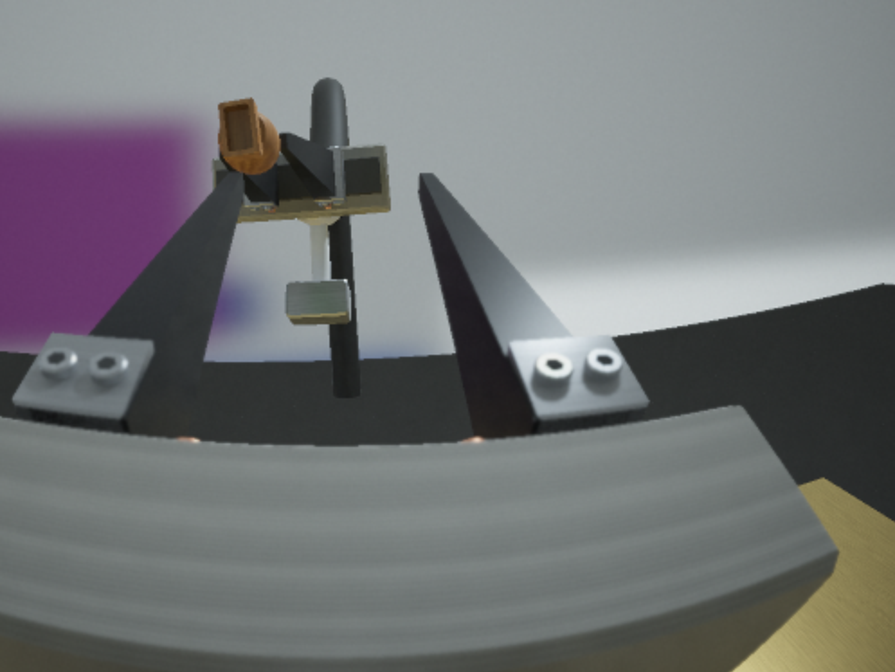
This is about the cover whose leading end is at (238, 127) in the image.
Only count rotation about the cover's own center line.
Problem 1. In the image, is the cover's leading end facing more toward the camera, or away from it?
Toward

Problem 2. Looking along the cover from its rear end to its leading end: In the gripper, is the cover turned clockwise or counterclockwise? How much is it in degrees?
Clockwise, 5 degrees
